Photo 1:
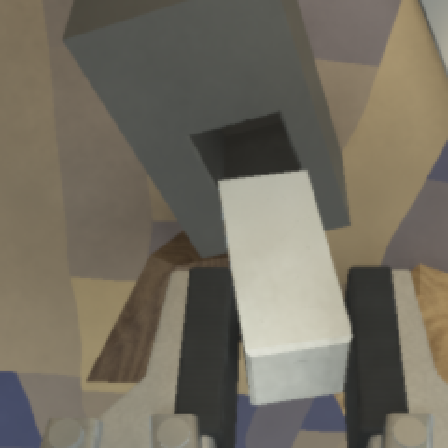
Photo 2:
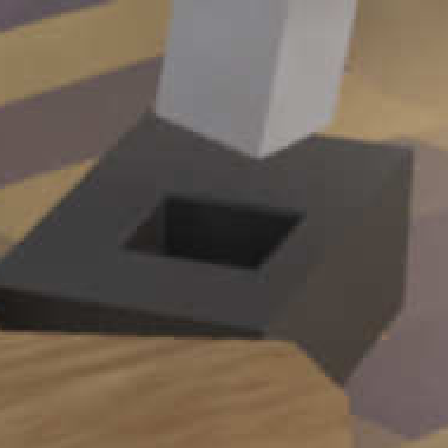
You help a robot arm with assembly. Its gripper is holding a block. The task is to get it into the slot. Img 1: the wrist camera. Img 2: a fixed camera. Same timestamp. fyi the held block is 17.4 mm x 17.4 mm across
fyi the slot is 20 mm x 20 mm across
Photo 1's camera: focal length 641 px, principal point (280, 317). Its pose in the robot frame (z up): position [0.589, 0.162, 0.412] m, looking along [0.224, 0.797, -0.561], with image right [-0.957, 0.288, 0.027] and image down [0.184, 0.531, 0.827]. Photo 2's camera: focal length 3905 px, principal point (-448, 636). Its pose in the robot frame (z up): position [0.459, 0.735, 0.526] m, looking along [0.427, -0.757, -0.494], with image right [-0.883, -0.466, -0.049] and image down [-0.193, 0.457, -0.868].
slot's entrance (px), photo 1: (248, 160)
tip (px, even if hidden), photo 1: (264, 205)
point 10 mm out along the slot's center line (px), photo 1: (248, 192)
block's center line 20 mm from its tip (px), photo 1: (279, 278)
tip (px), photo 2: (242, 124)
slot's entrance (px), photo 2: (209, 229)
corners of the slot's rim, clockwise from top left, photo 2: (166, 192), (302, 213), (255, 268), (116, 246)
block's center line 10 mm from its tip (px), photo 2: (255, 57)
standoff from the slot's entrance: 15.8 mm
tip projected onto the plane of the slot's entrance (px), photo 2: (237, 230)
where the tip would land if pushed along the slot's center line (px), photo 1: (263, 153)
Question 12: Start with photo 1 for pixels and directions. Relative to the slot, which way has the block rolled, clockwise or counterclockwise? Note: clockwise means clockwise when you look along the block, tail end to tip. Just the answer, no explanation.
clockwise
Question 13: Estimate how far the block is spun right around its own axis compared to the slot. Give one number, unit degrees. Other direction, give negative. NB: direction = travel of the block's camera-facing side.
16
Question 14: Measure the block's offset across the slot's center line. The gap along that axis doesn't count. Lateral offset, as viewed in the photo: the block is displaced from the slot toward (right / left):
Right
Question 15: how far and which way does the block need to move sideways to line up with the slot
3.2 mm left
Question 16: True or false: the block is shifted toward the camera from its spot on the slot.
True
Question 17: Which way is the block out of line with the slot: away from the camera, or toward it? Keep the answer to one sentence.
It is out of line toward the camera.
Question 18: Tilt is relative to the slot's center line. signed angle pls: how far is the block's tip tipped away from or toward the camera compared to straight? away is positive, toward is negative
+3°
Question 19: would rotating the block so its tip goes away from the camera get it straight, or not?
no
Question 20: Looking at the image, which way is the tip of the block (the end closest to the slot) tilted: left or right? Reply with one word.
left
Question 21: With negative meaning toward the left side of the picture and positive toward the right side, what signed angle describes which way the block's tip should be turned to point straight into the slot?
+8°
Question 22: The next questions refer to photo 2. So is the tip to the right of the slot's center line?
yes
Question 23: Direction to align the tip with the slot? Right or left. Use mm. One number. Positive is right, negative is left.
-3.8
